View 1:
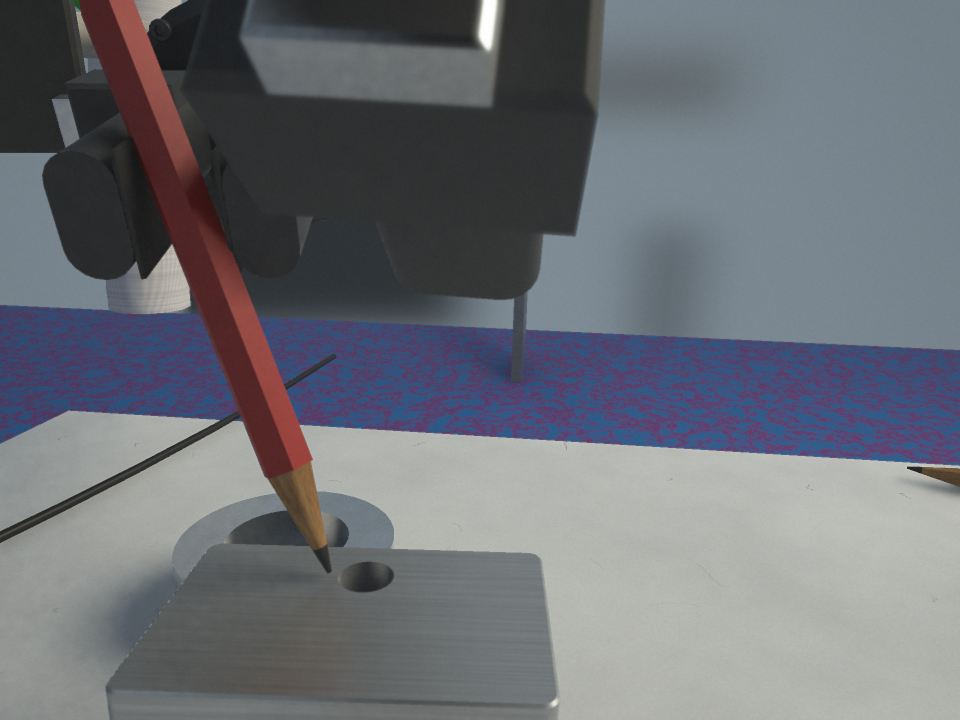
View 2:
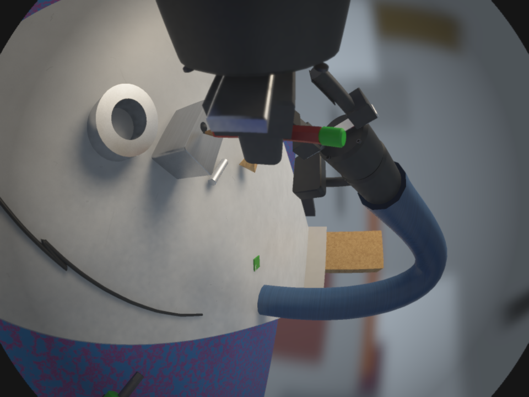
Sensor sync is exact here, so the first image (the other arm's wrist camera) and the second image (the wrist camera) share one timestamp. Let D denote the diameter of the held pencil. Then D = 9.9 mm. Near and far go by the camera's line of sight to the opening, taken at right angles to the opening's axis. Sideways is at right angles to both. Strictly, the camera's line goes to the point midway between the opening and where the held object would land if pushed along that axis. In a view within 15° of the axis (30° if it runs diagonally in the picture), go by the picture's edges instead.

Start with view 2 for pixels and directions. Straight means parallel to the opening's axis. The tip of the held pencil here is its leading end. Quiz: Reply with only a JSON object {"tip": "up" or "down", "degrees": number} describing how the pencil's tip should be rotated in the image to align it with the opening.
{"tip": "down", "degrees": 6}

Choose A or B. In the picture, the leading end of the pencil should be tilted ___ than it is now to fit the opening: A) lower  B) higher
A

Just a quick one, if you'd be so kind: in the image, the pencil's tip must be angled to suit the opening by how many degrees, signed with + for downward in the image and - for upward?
+6°

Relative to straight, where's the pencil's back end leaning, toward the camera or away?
It's leaning toward the camera.

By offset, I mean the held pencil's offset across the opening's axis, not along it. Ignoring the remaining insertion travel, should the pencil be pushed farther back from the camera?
Yes.

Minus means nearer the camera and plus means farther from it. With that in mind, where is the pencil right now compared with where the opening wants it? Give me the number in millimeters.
-4.8 mm

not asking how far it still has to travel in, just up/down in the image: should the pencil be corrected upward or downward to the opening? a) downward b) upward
b

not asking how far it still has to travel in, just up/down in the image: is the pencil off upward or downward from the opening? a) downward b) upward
a
